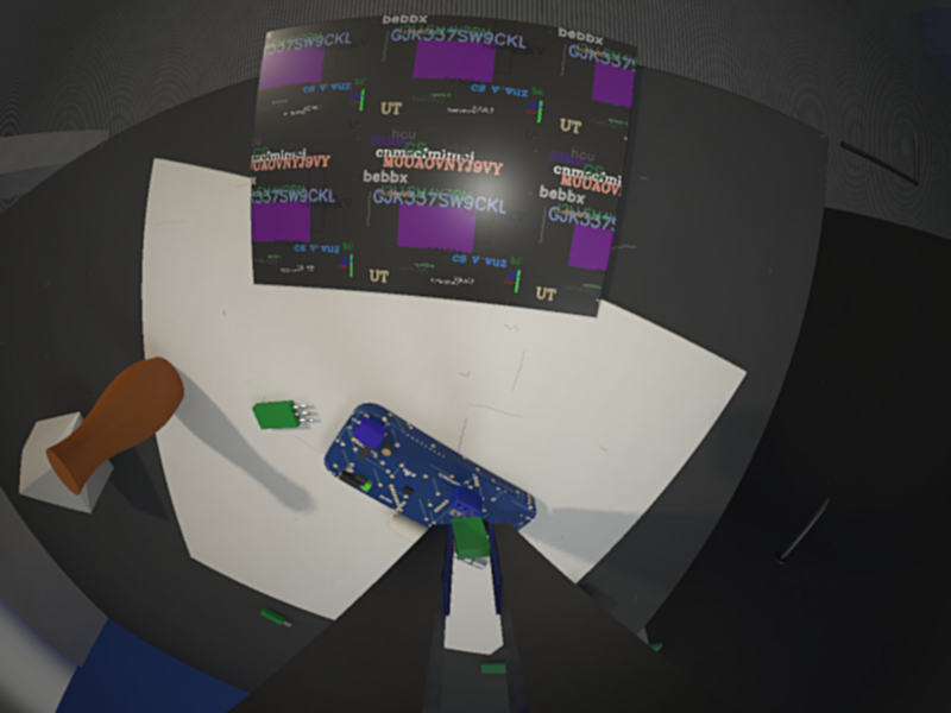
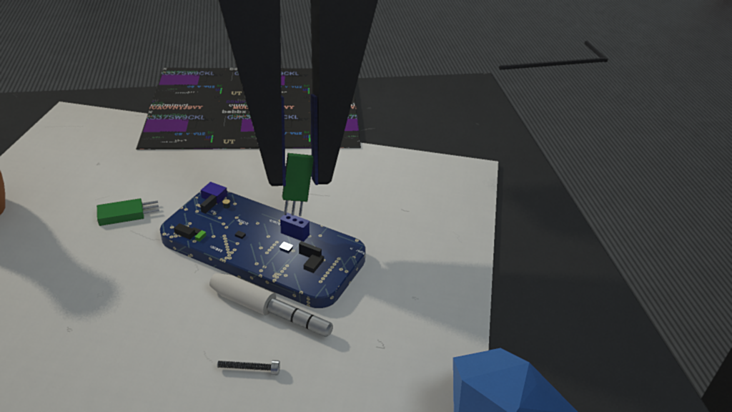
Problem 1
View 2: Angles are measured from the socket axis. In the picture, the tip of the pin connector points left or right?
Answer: left

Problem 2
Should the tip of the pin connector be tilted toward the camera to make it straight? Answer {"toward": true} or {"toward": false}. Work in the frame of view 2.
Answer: {"toward": false}

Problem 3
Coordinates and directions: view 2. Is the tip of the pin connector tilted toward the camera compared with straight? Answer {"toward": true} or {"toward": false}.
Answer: {"toward": true}

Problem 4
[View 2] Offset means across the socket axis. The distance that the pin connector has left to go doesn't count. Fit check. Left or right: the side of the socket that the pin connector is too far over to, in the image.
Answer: Left

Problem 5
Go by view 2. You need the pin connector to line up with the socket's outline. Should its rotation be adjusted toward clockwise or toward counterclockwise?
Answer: It should be adjusted toward clockwise.

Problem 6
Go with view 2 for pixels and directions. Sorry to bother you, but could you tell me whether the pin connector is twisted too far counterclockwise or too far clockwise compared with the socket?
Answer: Counterclockwise
